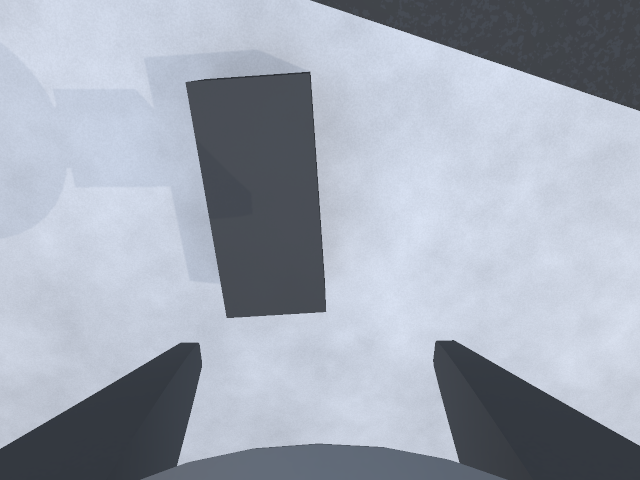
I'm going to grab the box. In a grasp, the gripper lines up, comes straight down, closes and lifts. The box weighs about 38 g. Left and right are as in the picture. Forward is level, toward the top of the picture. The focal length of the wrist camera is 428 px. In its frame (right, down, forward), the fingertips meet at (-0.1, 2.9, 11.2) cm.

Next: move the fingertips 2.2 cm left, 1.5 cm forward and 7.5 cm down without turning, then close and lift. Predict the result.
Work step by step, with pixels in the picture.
Open fingertips: (188, 207) and (337, 206)
Their height above the table: 3.5 cm
Way in: clear.
Between the pads: nothing. They close 0.3 cm short of it.
Answer: The fingers miss it, and close on air.
